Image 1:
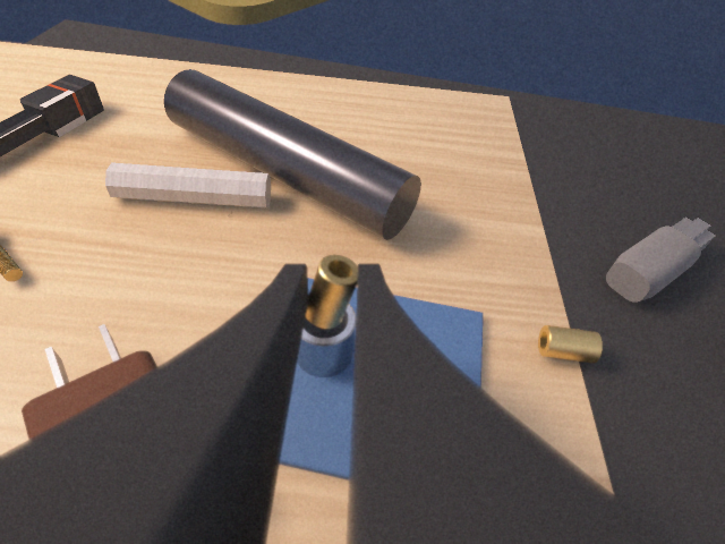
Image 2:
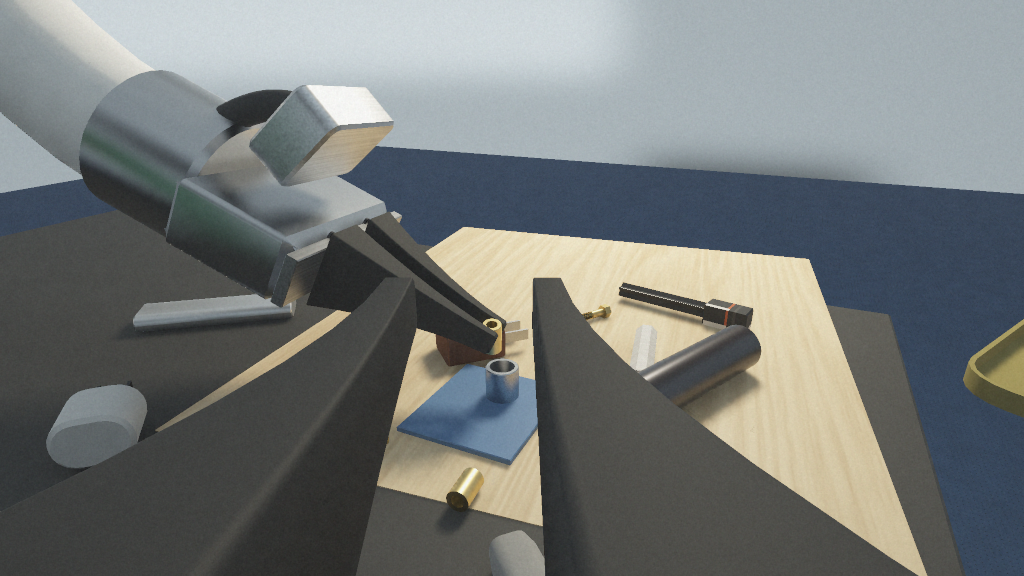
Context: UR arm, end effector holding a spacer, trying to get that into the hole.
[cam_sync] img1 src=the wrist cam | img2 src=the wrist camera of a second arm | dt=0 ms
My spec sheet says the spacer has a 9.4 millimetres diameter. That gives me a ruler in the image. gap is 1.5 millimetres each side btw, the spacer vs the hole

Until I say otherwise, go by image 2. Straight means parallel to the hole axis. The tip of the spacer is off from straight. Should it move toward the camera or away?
toward
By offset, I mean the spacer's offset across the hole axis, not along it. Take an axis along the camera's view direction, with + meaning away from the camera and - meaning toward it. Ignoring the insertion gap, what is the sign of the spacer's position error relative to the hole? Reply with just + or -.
+
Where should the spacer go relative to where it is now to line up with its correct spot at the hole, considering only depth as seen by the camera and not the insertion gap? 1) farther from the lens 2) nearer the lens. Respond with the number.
2
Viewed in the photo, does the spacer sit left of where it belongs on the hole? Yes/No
Yes
